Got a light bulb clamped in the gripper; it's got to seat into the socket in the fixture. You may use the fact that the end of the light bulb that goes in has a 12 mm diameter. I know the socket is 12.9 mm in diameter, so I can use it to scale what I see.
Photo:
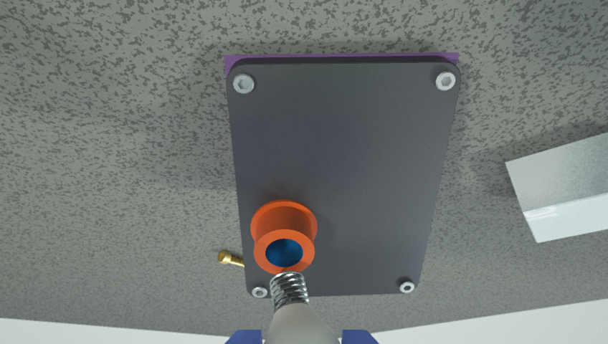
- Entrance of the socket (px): [284, 253]
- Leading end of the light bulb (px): [286, 279]
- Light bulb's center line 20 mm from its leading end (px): [297, 338]
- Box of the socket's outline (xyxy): [265, 238, 303, 267]
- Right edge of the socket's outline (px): [303, 252]
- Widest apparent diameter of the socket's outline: 38 px
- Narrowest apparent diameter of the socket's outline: 29 px
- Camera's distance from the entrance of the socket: 13.5 cm
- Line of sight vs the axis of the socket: 42 degrees
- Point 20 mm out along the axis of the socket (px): [284, 300]
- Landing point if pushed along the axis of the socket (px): [286, 269]
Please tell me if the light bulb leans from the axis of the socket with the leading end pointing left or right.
Left
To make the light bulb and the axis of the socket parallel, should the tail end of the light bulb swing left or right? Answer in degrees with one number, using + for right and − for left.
-9
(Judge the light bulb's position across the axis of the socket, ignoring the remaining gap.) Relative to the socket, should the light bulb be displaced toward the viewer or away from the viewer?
Toward the viewer
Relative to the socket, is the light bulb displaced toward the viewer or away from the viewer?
Away from the viewer
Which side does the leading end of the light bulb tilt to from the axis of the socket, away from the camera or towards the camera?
Towards
